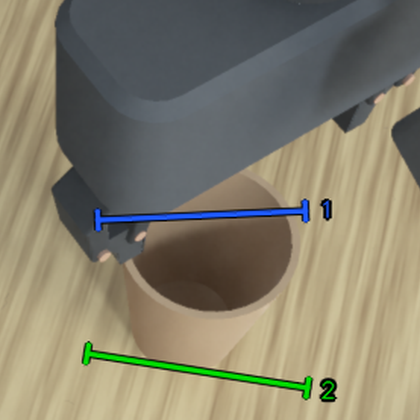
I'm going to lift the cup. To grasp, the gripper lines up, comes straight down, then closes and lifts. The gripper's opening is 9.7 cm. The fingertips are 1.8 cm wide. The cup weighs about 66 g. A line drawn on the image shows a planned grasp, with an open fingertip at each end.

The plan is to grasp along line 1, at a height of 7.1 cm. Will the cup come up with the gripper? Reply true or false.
true
